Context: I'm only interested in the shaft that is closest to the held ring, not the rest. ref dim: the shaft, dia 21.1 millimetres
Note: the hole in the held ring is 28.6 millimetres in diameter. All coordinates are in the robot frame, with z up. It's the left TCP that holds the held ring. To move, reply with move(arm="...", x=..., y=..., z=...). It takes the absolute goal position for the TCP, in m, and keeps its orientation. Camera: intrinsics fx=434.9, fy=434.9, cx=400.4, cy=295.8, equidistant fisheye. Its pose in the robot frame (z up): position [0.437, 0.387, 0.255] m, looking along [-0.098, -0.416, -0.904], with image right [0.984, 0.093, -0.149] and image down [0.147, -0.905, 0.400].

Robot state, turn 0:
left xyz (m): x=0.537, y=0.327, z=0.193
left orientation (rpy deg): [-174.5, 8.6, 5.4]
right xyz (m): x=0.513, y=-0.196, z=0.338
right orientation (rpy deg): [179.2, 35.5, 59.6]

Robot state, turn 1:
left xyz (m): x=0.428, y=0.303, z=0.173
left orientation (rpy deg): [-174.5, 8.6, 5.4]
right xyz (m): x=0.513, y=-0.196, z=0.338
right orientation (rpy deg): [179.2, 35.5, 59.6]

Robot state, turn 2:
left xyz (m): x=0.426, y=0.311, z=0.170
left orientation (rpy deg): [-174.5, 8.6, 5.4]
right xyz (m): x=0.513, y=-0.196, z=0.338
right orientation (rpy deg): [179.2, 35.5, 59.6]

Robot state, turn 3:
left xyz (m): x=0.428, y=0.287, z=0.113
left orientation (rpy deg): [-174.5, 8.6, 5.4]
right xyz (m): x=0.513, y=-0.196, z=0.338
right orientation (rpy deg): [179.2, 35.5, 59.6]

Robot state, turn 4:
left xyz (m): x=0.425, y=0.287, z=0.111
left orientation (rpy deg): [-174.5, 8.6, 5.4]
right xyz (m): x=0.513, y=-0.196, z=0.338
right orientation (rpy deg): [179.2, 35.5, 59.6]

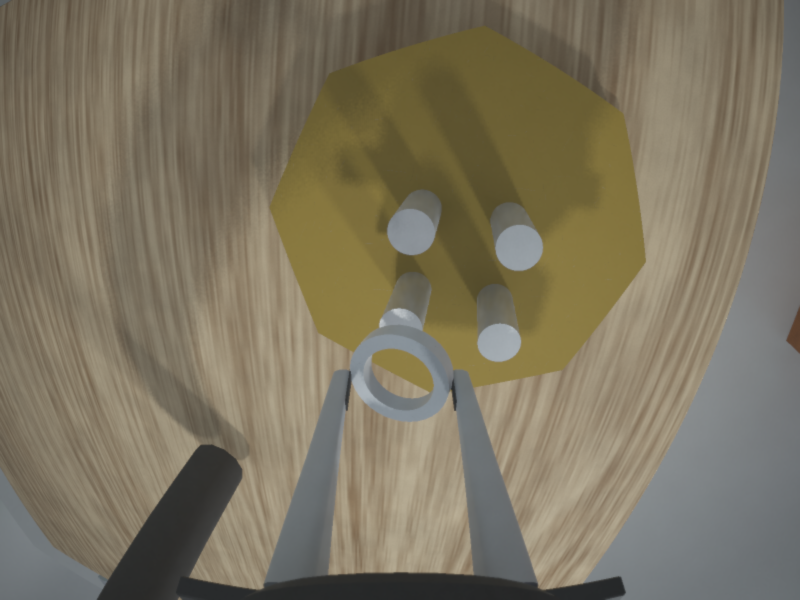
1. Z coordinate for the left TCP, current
0.111 m

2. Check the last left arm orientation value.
[-174.5, 8.6, 5.4]
